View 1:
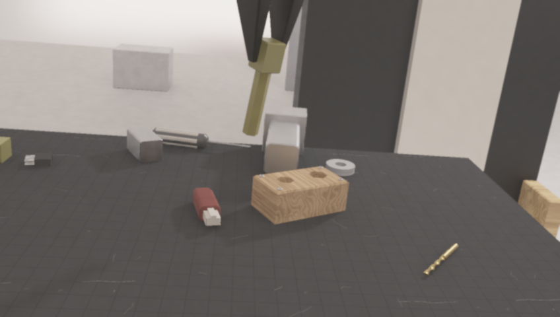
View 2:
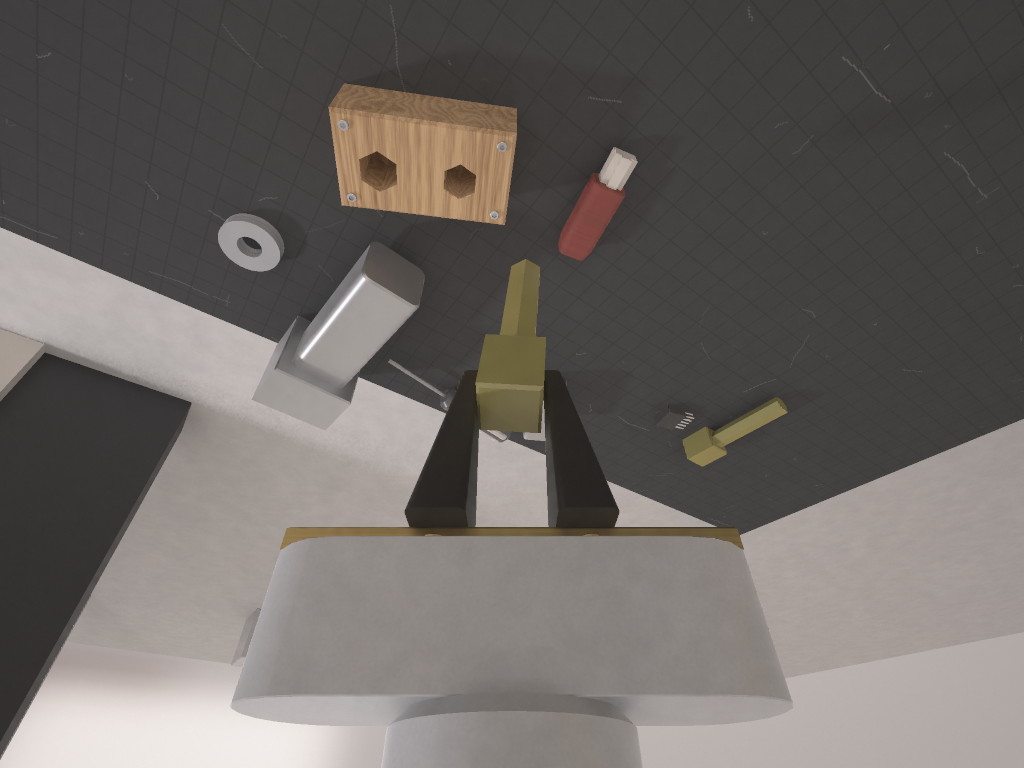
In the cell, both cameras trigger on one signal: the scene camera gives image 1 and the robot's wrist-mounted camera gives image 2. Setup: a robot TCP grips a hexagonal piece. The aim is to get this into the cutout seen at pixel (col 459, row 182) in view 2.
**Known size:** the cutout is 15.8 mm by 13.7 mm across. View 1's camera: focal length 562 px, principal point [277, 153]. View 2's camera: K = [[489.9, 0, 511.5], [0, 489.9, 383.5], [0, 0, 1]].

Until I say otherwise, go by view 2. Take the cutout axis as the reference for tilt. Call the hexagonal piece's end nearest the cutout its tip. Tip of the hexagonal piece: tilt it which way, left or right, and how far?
5.0° to the left
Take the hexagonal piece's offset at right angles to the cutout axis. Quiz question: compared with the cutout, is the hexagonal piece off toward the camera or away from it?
Away from it
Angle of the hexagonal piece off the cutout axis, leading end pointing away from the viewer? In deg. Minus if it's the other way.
+6.4
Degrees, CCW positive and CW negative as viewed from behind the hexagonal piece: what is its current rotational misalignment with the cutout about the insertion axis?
7.6°
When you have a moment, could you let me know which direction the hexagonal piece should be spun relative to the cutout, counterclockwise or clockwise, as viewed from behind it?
Clockwise
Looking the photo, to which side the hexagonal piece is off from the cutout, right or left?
Right
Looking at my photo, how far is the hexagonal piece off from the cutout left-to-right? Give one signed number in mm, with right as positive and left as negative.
+30 mm
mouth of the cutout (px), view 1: [285, 179]
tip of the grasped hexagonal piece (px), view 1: [249, 133]
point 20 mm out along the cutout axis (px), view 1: [287, 158]
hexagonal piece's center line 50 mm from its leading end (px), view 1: [262, 77]
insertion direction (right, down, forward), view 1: [-0.08, 0.94, 0.33]
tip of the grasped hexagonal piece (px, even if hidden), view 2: [525, 273]
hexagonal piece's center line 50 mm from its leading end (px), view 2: [517, 346]
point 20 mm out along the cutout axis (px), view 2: [456, 205]
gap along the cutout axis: 41 mm
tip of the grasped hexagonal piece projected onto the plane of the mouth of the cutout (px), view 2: [524, 221]
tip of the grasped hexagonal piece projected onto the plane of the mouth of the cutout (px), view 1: [246, 177]
